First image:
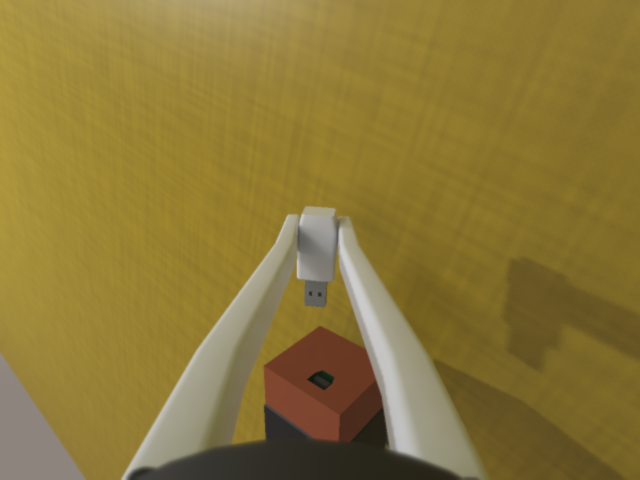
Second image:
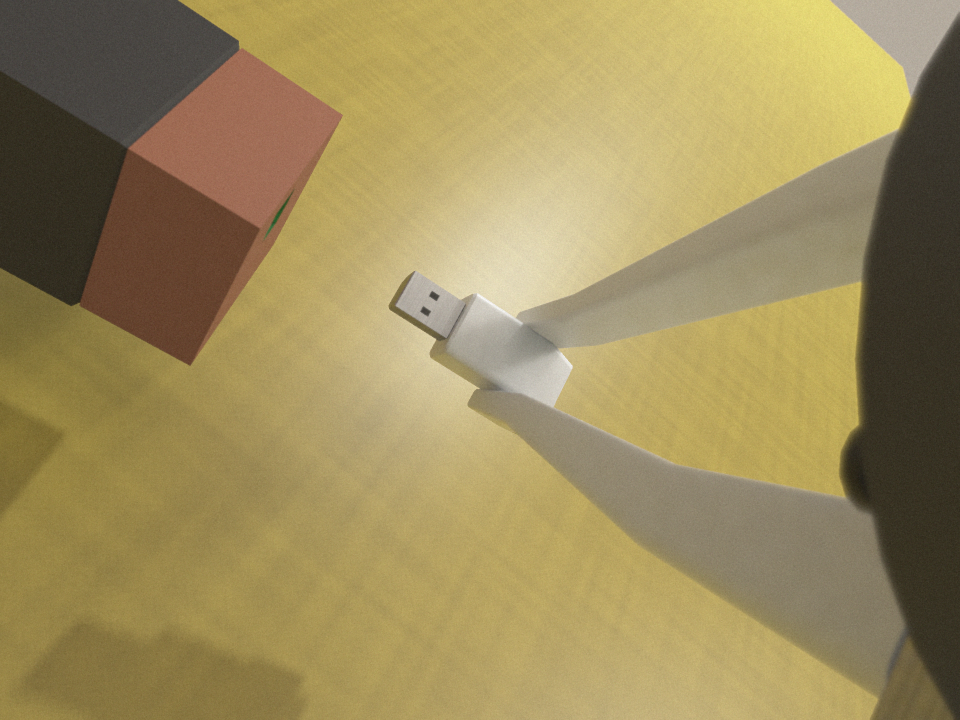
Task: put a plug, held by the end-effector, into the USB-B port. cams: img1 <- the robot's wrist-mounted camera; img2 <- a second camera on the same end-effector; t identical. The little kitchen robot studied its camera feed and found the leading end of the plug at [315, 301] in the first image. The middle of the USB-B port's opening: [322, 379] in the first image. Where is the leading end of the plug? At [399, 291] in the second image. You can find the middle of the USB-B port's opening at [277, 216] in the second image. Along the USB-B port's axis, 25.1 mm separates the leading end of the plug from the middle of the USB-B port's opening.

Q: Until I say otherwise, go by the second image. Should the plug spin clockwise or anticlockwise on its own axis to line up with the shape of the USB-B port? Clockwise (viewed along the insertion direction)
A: Clockwise
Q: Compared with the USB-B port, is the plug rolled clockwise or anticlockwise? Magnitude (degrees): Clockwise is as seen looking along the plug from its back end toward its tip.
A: Anticlockwise, 32.8°
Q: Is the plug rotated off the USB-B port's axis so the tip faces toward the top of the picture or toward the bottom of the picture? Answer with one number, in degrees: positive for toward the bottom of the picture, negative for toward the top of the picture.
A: -1.2
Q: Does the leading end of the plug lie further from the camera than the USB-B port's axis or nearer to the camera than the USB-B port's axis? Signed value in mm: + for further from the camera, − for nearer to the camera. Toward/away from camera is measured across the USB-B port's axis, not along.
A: 15.0
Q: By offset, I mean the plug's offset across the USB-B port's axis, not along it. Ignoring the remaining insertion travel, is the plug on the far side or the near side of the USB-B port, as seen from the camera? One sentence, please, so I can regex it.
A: It is on the far side.
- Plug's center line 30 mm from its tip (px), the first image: [318, 230]
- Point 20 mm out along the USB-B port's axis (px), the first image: [323, 336]
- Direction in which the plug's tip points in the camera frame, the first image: [-0.03, 0.91, 0.41]
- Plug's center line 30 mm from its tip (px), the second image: [524, 371]
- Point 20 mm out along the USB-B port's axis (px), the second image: [382, 280]
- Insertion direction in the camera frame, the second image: [-0.83, -0.50, -0.25]
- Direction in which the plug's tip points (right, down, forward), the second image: [-0.82, -0.51, -0.26]
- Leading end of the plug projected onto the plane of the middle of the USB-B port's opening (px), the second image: [282, 219]
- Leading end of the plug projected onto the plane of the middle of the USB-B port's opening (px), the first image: [315, 353]
